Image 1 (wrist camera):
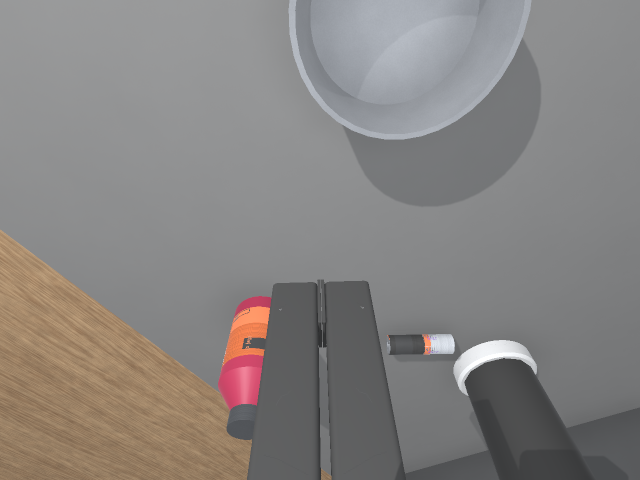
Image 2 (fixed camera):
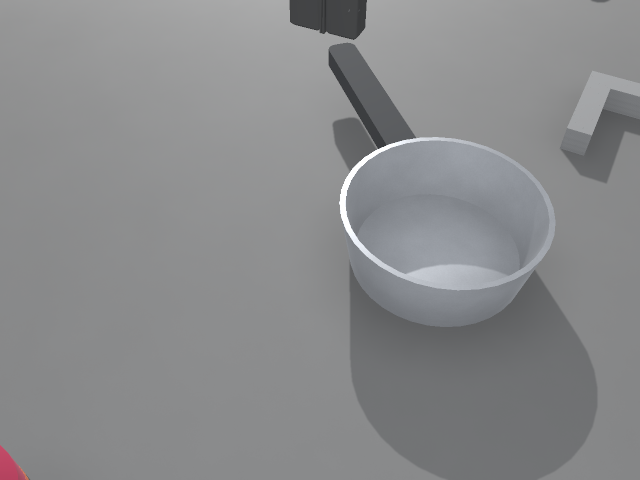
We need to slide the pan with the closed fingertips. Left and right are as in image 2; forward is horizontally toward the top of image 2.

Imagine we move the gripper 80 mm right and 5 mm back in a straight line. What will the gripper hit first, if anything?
Nothing
